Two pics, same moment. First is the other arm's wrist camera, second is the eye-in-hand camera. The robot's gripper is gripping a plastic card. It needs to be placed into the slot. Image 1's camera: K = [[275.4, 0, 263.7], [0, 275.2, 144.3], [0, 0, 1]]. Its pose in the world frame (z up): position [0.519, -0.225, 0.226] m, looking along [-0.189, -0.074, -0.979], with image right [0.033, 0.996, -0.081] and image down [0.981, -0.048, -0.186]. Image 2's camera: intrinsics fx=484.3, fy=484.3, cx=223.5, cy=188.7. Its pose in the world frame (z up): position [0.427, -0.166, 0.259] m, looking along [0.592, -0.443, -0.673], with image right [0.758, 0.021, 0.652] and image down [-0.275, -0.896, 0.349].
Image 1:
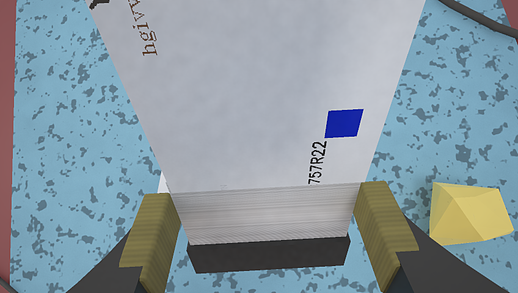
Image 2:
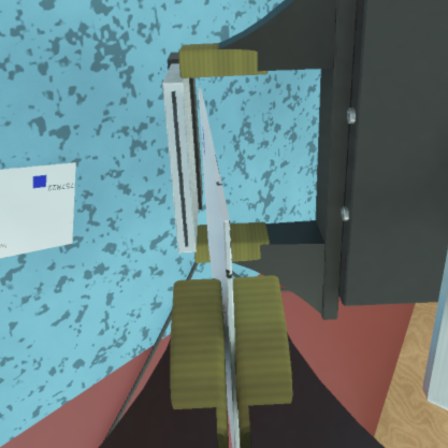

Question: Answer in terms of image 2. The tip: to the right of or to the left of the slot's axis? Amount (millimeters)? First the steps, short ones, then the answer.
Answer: Tip at (205, 171), slot at (180, 174)
Gap along the axis ≈ 0.8 mm
Pushed straight in, it lands at (205, 171)
Its miss has a component of 24.3 px right
Scale that way ≈ 3.09 px/mm
Offset = 24.3 / 3.09 = 7.9 mm
Final answer: Right, 7.9 mm
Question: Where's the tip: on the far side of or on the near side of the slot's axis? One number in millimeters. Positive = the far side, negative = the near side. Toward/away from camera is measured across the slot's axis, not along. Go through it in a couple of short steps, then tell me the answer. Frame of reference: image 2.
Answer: Image 2: tip at (205, 171), slot at (180, 174)
Image 1: tip at (268, 186), slot at (264, 168)
Let g be the gap along the axis, d the offset away from image 2's camera, and s the offset to the right in image 2
s ≈ 7.9 mm
In image 2 it looks -2.0 mm out along the axis: 0.38 g + 0.92 d - 0.06 s = -2.0
In image 1 it looks -5.1 mm out along the axis: 0.71 g + 0.11 d - 0.7 s = -5.1
Solving: g = 0.9 mm, d = -2.0 mm
Final answer: -2.0
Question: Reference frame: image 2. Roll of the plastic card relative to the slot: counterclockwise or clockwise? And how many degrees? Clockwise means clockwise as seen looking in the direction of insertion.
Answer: 0°
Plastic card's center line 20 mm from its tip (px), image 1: (265, 133)
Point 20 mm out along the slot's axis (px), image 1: (261, 113)
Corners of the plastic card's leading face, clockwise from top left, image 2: (198, 93), (201, 93), (210, 240), (208, 241)
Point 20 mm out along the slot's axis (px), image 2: (176, 200)
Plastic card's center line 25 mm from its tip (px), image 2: (209, 205)
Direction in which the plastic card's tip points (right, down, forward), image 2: [-0.09, -0.40, 0.91]
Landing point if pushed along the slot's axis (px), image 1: (268, 188)
